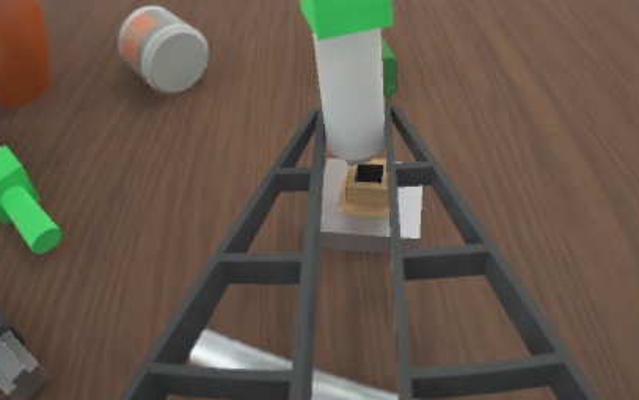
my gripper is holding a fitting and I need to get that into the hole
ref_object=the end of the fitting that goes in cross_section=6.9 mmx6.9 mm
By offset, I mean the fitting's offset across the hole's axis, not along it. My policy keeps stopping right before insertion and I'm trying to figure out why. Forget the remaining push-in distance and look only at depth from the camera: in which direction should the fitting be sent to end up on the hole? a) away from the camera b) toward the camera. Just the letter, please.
a

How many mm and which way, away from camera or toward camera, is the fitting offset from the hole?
1.3 mm toward the camera.

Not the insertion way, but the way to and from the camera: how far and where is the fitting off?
1.3 mm too close to the camera

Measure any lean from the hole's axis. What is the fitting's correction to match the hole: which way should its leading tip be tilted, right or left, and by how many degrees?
Left, 2 degrees

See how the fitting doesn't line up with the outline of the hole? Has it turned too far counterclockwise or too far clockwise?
counterclockwise

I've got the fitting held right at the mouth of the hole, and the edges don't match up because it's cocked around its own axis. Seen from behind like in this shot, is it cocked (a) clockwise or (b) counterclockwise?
b

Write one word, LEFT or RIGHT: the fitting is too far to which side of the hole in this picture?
LEFT

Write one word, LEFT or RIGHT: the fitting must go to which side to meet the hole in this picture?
RIGHT

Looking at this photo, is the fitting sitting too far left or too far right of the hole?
It's sitting too far left.

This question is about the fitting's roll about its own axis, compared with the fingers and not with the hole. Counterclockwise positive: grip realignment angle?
-17°

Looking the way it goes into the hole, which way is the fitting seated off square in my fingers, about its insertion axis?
Counterclockwise

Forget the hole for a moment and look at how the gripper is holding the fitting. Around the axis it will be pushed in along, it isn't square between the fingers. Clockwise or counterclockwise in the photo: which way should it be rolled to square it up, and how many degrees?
clockwise, 17 degrees
